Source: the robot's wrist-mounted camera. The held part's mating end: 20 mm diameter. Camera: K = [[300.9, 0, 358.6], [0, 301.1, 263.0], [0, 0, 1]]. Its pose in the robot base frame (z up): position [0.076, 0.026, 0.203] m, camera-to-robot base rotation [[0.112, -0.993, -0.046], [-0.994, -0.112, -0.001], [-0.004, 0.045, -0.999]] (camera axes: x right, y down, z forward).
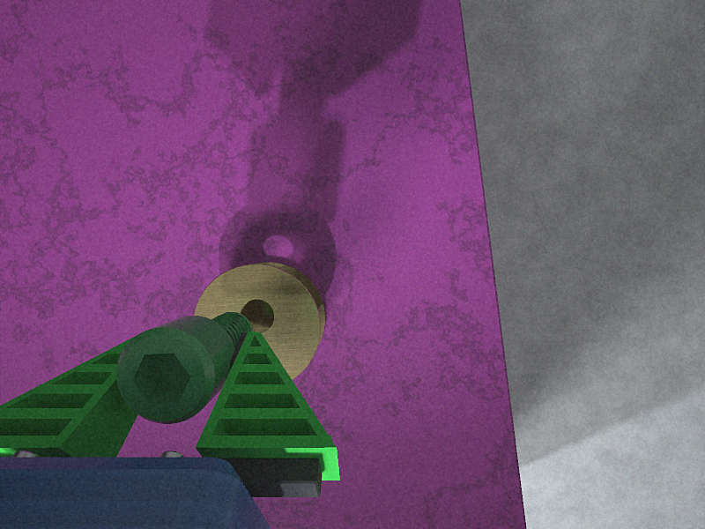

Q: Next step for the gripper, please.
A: It's lined up and straight, so guide it straight in.

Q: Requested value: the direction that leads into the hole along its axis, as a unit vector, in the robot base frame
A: [0.00, 0.00, -1.00]

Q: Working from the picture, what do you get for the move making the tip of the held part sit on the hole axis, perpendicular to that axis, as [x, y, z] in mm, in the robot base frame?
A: [0.0, -0.1, 0.0]

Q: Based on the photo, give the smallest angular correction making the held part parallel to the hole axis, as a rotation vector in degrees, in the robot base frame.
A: [0, 0, 0]

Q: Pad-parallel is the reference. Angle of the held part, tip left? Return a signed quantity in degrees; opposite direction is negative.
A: 0

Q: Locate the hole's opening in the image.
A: (257, 316)

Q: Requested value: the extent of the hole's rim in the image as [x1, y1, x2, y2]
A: [239, 299, 274, 333]

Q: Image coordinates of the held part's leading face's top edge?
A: (232, 312)

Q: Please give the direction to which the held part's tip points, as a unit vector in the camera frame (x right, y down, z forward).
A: [0.00, -0.05, 1.00]

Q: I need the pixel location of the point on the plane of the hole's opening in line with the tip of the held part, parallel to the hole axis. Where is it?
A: (256, 316)

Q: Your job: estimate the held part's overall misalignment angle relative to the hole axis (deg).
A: 0
